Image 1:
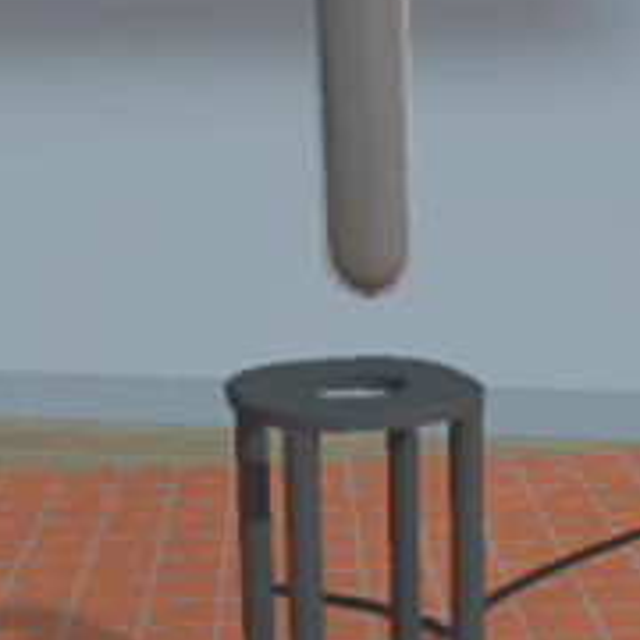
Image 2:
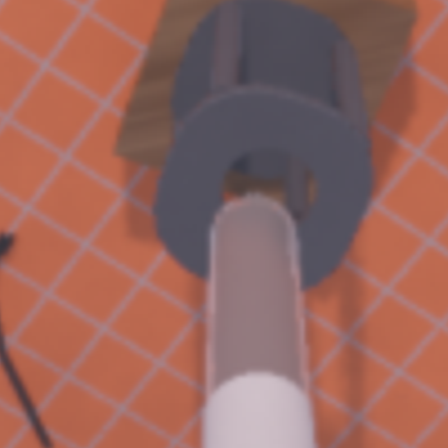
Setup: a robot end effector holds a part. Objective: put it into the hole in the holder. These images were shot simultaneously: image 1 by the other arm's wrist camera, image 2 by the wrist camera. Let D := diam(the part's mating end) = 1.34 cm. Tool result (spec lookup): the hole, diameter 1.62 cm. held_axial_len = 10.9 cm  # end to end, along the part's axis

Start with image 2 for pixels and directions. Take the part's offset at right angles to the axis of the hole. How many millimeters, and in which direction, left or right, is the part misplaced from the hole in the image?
2.6 mm, left
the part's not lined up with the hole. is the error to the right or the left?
to the left
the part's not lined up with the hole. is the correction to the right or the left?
to the right
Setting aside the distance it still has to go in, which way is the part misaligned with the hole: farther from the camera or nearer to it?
Nearer
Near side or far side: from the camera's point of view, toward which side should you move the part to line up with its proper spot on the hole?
Far side
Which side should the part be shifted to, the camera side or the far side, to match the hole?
The far side, 1.3 mm.
